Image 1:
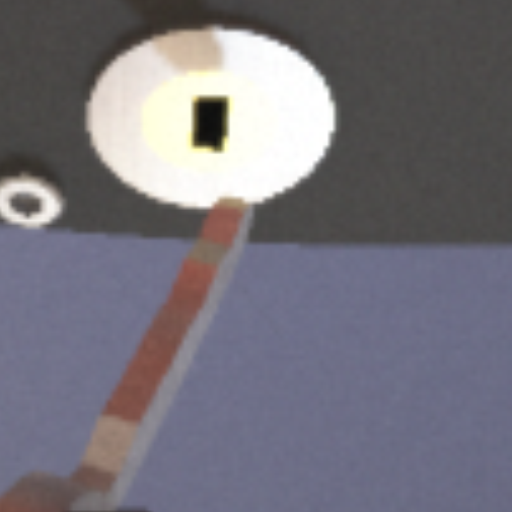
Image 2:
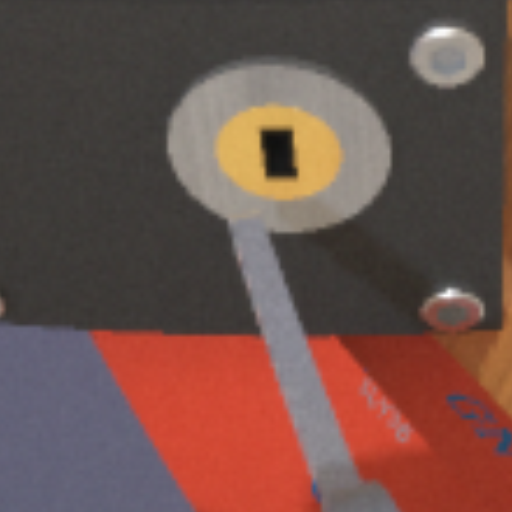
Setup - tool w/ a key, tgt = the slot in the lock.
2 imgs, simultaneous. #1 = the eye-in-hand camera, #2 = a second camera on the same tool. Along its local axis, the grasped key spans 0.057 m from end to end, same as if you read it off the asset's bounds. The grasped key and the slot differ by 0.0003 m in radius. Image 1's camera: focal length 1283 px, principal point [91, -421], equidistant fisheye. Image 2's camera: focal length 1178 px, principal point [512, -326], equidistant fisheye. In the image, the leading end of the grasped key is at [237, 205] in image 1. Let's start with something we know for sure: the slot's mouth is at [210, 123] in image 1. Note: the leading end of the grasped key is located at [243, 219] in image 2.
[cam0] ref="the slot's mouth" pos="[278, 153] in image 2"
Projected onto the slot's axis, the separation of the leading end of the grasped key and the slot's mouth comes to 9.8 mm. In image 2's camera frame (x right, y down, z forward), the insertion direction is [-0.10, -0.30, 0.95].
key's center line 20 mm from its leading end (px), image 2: [300, 386]
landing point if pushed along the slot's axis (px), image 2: [251, 150]
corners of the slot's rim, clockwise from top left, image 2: [258, 127], [292, 127], [298, 178], [265, 179]
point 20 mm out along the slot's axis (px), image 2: [265, 305]
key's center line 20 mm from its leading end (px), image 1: [151, 379]
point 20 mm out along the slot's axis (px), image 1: [202, 291]

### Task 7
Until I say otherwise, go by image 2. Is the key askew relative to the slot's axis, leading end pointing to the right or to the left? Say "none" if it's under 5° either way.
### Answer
left

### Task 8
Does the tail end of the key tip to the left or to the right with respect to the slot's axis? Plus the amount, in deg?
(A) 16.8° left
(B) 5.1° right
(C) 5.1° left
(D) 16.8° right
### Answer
D
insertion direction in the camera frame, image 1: [0.10, -0.30, 0.95]
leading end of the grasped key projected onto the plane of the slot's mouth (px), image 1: [239, 128]
